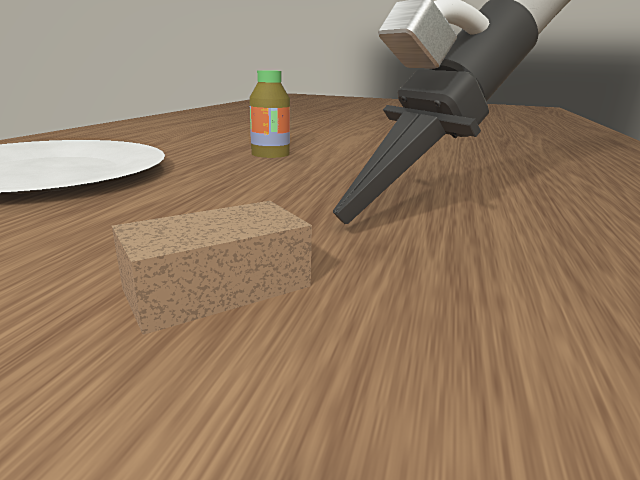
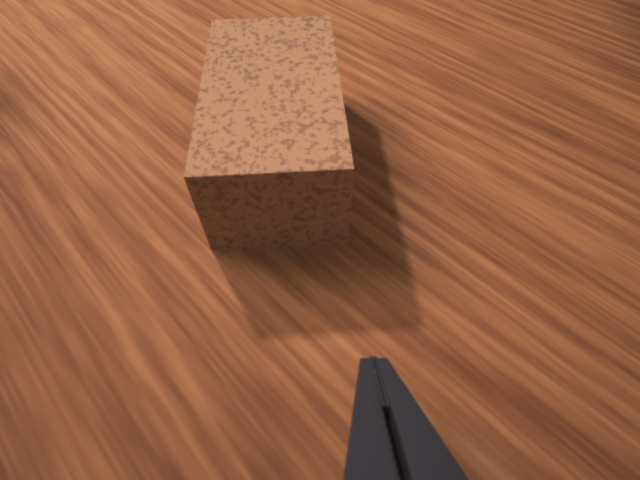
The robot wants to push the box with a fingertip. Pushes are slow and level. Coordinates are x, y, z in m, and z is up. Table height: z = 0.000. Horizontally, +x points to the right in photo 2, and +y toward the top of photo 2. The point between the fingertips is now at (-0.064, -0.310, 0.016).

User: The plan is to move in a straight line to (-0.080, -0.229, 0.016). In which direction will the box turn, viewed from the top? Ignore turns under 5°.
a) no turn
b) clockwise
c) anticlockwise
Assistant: c
